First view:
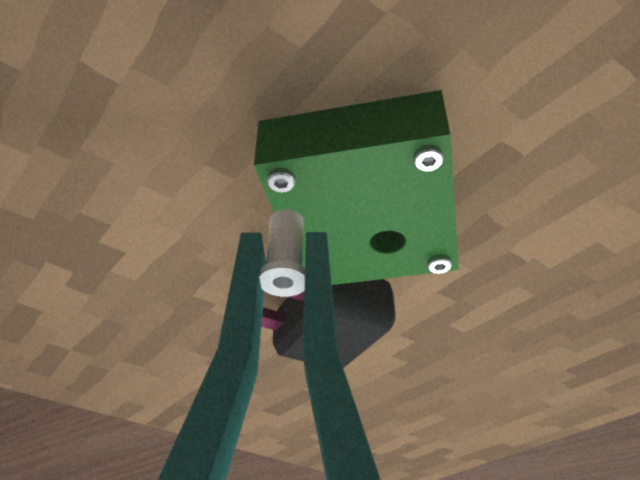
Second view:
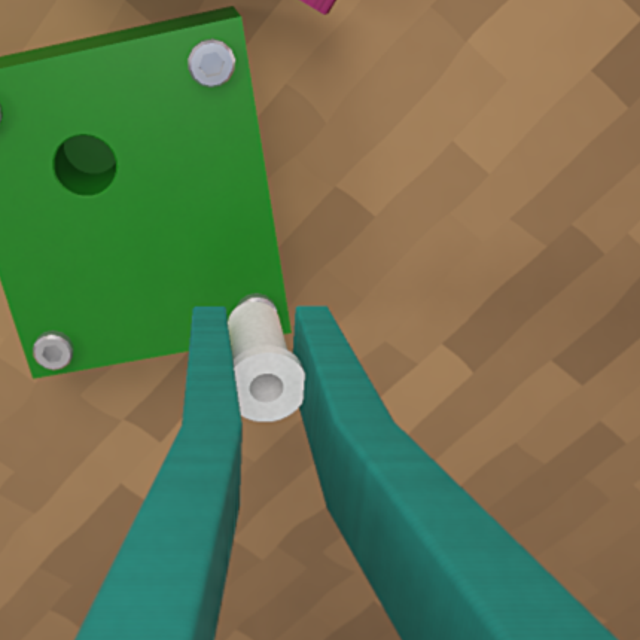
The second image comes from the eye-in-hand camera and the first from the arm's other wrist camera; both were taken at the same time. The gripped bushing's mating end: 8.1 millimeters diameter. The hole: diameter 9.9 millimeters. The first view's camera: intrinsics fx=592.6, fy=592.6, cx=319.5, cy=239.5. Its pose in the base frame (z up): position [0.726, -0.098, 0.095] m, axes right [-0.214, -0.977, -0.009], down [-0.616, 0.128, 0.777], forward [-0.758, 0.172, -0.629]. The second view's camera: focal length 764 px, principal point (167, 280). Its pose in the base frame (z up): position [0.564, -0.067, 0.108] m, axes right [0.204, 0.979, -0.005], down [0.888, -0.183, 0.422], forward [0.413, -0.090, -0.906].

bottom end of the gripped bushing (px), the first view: (286, 220)
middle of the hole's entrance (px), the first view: (387, 242)
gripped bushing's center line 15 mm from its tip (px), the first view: (283, 271)
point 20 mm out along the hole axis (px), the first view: (392, 302)
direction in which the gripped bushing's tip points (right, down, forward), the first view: [0.01, -0.78, 0.63]
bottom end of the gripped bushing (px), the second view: (253, 324)
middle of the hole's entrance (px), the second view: (85, 166)
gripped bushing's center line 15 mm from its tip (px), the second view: (264, 376)
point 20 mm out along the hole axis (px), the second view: (69, 209)
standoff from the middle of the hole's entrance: 0.0112 m
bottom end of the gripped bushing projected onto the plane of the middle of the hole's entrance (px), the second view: (247, 293)
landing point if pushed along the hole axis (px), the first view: (288, 187)
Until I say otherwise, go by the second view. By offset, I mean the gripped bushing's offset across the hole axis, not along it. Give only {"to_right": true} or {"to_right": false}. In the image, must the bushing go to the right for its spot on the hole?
{"to_right": false}
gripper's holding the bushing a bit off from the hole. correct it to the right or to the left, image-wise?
to the left
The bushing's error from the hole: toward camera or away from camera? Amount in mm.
Away from camera, 22.1 mm.
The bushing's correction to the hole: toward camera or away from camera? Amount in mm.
Toward camera, 22.1 mm.
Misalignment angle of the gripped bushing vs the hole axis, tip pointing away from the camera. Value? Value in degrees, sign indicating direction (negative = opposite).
0
